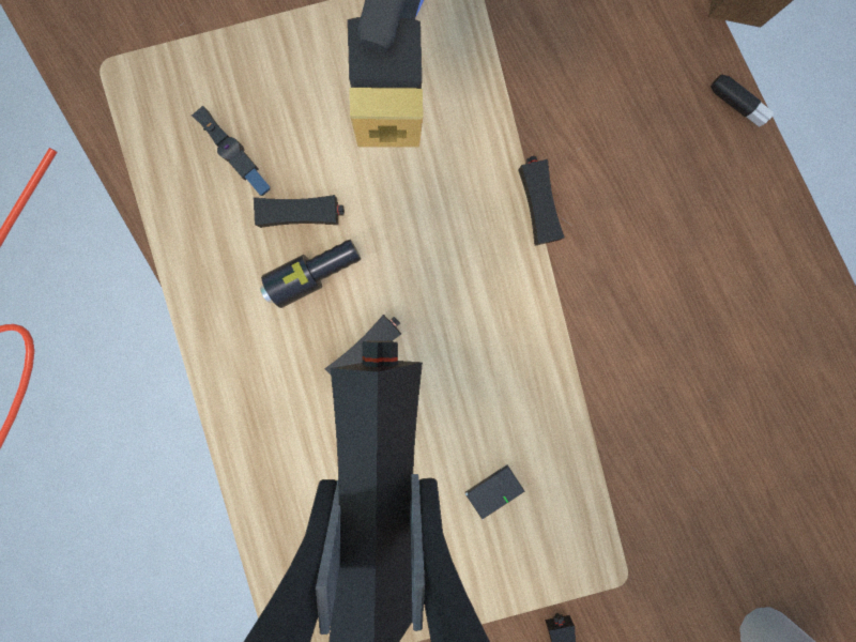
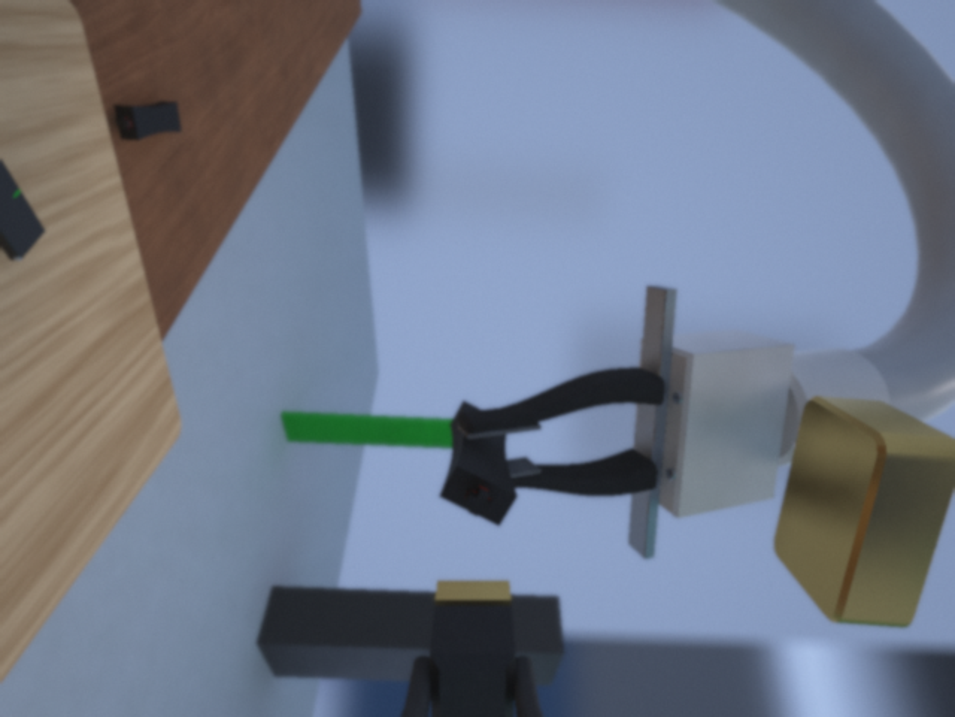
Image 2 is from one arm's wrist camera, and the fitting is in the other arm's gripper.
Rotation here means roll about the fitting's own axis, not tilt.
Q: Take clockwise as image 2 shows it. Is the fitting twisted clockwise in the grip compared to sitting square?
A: yes
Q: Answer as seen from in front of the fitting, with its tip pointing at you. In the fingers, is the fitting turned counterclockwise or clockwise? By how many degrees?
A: clockwise, 28.4 degrees
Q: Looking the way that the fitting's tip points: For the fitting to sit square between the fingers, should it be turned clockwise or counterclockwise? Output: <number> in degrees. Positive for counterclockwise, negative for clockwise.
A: -28.4
